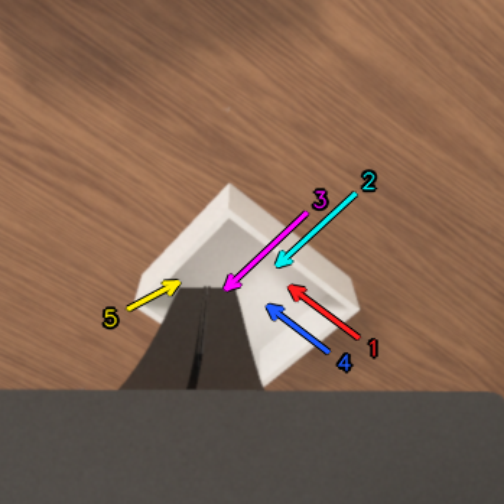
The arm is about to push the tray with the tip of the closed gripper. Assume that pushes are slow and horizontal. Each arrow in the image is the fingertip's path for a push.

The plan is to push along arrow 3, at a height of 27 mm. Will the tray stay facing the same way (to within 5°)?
No
